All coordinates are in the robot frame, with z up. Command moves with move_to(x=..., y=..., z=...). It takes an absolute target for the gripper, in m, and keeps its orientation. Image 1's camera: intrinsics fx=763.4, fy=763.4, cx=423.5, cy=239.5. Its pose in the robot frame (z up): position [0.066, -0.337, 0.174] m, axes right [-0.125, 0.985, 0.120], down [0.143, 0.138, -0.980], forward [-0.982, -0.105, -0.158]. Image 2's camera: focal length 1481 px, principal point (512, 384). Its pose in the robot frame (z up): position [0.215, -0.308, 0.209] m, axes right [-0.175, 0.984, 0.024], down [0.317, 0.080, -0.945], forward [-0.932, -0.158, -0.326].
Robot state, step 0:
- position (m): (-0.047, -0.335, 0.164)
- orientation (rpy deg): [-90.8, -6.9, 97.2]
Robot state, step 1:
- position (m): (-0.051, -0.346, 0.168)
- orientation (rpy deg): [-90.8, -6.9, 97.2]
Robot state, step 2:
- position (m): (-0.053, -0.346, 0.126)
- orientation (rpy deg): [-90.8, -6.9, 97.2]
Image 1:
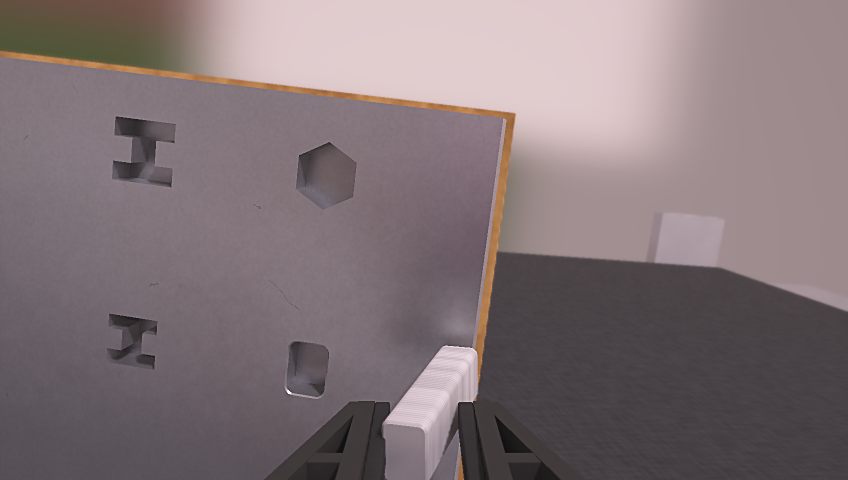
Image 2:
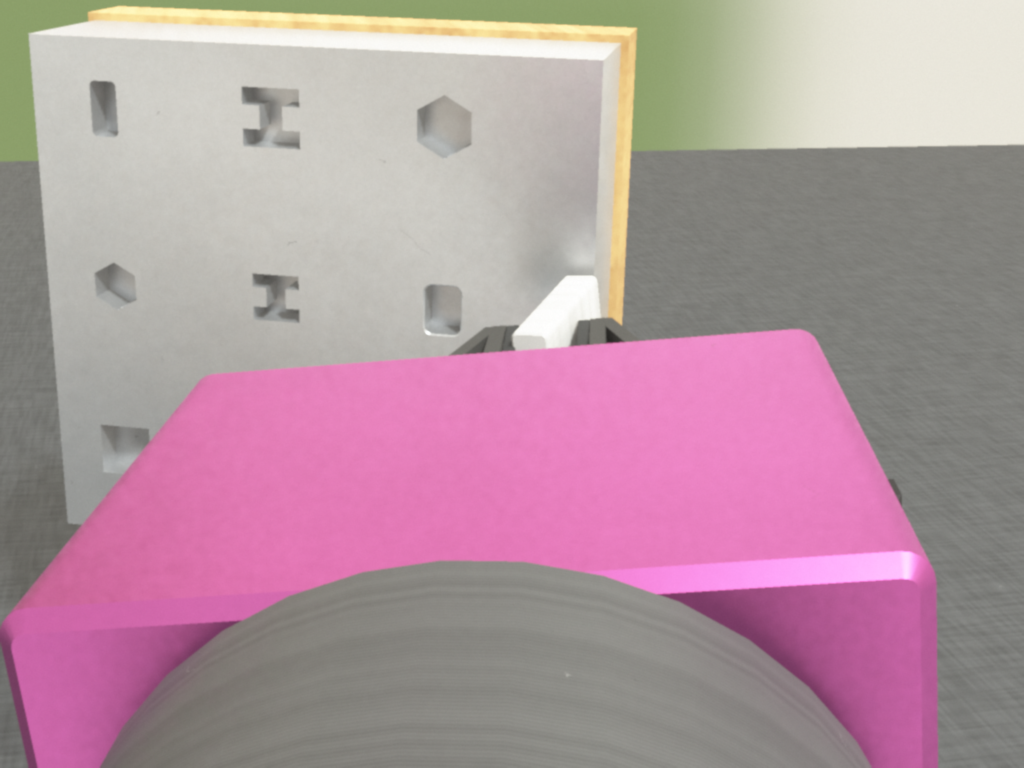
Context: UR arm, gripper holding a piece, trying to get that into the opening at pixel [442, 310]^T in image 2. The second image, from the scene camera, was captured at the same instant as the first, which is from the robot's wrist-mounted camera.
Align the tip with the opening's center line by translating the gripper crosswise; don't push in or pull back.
move_to(x=-0.053, y=-0.376, z=0.120)
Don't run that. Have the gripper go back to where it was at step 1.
move_to(x=-0.051, y=-0.346, z=0.168)
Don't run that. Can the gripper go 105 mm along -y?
move_to(x=-0.053, y=-0.451, z=0.126)
